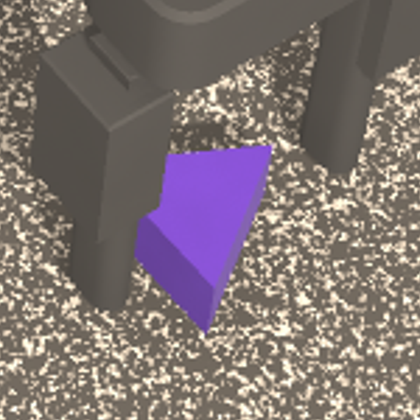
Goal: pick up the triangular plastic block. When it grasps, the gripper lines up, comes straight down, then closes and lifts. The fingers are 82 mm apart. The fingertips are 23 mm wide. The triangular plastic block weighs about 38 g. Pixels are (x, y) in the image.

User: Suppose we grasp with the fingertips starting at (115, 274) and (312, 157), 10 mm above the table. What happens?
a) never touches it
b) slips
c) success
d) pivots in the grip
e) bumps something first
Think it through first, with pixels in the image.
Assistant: Way in: clear.
The fingers overlap it by 18 mm from their tips.
Width at the pads: 50 mm
Once gripped, the pads press on it head-on.
Weight: about 38 g
Center of mass: (190, 221), 7 mm horizontally from the middle of where it's gripped
The pads can hold that.
Answer: c
